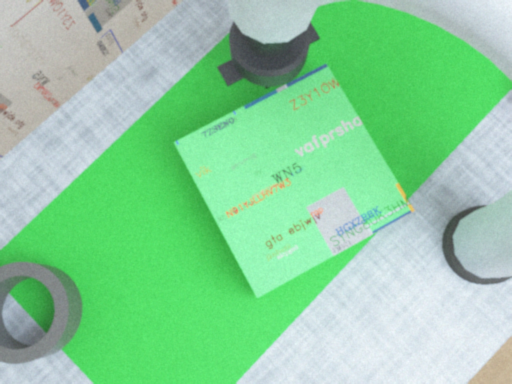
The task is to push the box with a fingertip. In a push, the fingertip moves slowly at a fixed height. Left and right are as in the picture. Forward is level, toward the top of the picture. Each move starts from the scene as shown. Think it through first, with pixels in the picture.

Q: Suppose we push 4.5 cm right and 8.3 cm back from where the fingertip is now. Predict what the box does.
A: Center of mass: (290, 183)
Path: (267, 81) to (305, 148)
Looking along the push, its line passes 4.0 cm left of the center of mass.
Pushing on the left turns it clockwise.
Answer: It slides, and turns clockwise by about 10° (seen from above).

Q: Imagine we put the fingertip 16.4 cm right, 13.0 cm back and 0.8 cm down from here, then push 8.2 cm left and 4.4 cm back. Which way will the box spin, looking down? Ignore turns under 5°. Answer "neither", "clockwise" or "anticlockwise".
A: Center of mass: (290, 183)
Path: (407, 189) to (338, 226)
Looking along the push, its line passes 6.6 cm left of the center of mass.
Pushing on the left turns it clockwise.
Answer: clockwise

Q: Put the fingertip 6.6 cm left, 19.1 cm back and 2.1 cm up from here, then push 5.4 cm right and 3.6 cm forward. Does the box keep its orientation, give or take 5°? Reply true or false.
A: Center of mass: (290, 183)
Path: (208, 238) to (256, 206)
The line of the push goes through the center of mass.
That leaves almost no lever to turn it.
Answer: true

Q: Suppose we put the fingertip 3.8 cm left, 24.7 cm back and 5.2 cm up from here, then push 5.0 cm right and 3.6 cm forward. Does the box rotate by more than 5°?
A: Center of mass: (290, 183)
Path: (231, 290) to (280, 255)
Looking along the push, its line passes 5.8 cm right of the center of mass.
Pushing on the right turns it counterclockwise.
Answer: Yes

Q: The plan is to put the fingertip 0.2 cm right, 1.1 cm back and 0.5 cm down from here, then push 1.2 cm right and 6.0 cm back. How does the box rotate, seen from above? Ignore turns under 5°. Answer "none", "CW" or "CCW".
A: Center of mass: (290, 183)
Path: (268, 91) to (278, 140)
The line of the push goes through the center of mass.
That leaves almost no lever to turn it.
Answer: none

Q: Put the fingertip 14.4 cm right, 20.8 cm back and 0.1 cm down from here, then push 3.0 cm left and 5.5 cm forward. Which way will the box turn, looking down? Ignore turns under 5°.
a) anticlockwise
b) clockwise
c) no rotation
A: Center of mass: (290, 183)
Path: (394, 255) to (366, 207)
Looking along the push, its line passes 6.7 cm right of the center of mass.
Pushing on the right turns it counterclockwise.
Answer: a

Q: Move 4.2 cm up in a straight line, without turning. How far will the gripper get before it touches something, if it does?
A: Path of the gripper's tip: (267, 81) to (267, 67)
Height above the table: 1.3 cm to 5.5 cm
Nothing is in the way.
Answer: All the way
